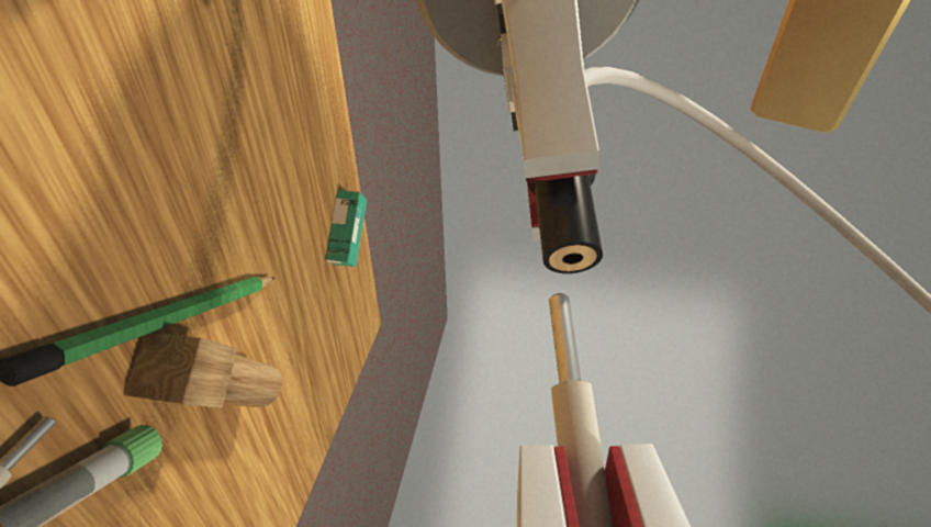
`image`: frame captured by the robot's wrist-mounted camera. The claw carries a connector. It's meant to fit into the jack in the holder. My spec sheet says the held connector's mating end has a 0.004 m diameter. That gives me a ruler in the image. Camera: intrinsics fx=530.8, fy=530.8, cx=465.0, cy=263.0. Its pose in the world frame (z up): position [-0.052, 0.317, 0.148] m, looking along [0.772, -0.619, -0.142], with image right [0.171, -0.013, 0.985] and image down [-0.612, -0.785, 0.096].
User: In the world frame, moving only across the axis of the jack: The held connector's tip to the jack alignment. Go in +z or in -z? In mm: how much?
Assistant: +z, 3 mm
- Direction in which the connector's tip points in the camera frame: [-0.04, -0.87, 0.49]
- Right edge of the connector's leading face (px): (565, 295)
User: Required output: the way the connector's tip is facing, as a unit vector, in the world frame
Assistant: [0.91, 0.38, -0.19]
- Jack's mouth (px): (572, 258)
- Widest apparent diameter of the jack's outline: 22 px
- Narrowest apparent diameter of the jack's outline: 11 px
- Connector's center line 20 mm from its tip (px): (572, 398)
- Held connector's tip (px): (558, 296)
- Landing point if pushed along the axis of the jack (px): (554, 265)
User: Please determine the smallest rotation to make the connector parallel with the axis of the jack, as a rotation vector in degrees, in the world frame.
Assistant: [0, -1, -3]
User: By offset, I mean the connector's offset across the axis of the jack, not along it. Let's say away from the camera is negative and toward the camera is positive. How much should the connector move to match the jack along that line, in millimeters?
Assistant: +2 mm
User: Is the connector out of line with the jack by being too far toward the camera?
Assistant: No
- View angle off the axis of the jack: 58.0 degrees
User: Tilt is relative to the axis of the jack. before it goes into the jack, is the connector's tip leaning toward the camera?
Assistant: yes
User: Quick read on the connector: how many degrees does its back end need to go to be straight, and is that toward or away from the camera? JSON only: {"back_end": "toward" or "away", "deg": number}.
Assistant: {"back_end": "toward", "deg": 3.0}
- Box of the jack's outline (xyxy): [561, 252, 583, 264]
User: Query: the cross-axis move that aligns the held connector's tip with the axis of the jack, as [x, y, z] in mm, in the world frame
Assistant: [-0.2, 2.3, 3.3]
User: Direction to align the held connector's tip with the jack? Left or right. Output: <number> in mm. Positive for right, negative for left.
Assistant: +4
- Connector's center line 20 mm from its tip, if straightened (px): (570, 396)
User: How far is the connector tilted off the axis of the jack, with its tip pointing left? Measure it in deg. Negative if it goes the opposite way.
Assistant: +0.6
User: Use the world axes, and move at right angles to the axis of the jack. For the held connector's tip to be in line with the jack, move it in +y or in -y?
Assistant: +y
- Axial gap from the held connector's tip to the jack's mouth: 7 mm
